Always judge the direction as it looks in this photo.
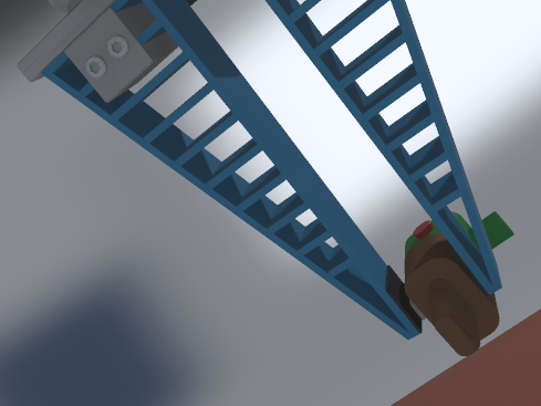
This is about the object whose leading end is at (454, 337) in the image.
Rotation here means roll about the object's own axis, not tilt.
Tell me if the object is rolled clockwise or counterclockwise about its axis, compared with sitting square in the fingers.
counterclockwise
